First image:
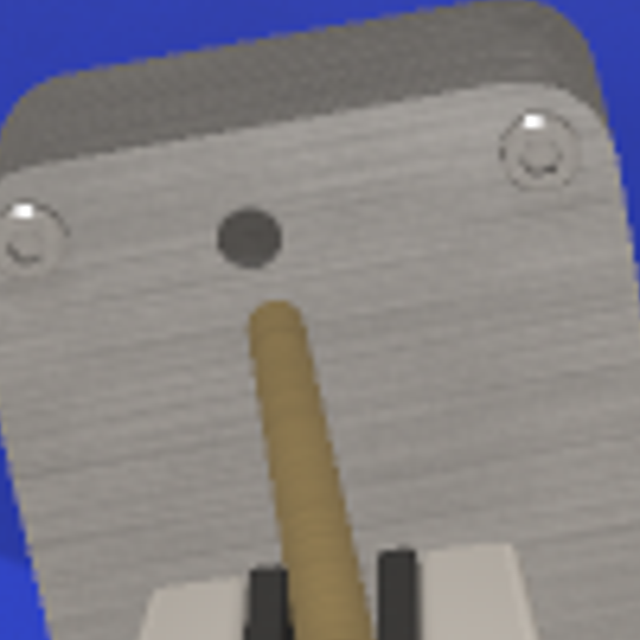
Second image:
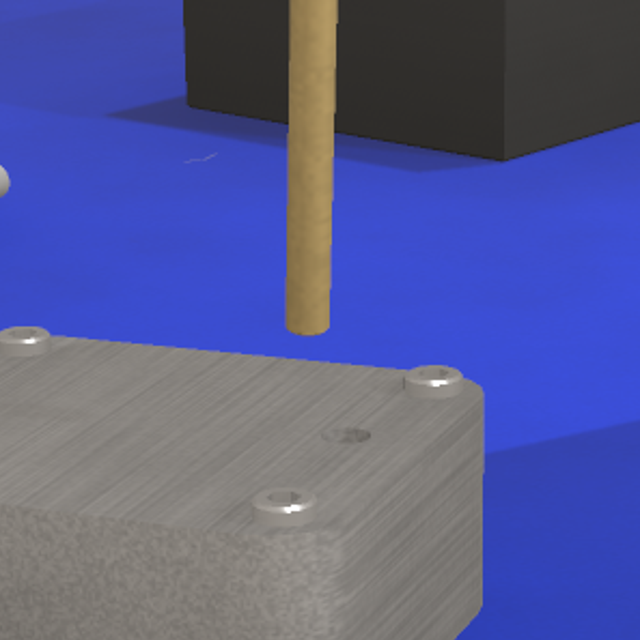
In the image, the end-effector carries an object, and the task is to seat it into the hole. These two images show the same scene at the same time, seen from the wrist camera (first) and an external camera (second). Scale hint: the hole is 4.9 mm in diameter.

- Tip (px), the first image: (275, 327)
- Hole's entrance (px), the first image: (249, 238)
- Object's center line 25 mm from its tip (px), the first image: (297, 439)
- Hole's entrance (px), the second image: (345, 435)
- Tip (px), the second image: (307, 328)
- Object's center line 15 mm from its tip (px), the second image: (310, 176)
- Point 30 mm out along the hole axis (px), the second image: (341, 124)
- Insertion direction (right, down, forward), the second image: [0.03, 0.90, 0.43]
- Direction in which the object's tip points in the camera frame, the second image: [0.00, 0.84, 0.54]
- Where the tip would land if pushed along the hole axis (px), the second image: (309, 438)
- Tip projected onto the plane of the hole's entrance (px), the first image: (280, 272)
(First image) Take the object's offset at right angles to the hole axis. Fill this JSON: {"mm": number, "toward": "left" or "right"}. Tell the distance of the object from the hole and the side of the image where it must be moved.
{"mm": 2.6, "toward": "left"}
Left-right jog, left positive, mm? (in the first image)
2.6 mm
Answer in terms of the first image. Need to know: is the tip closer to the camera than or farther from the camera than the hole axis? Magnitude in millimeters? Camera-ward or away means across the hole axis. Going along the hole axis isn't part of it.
2.4 mm farther
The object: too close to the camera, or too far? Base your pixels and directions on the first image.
Too far
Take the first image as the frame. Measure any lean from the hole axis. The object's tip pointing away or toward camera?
away
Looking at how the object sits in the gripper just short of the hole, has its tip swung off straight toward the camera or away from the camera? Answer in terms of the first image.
Its tip has swung 6° away from the camera.
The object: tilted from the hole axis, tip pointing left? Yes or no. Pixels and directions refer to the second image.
Yes
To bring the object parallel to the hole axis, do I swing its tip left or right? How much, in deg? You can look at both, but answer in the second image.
2° right
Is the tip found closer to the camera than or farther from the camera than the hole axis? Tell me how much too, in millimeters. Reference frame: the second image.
0.5 mm closer
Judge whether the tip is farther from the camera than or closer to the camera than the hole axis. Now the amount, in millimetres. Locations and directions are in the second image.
0.5 mm closer
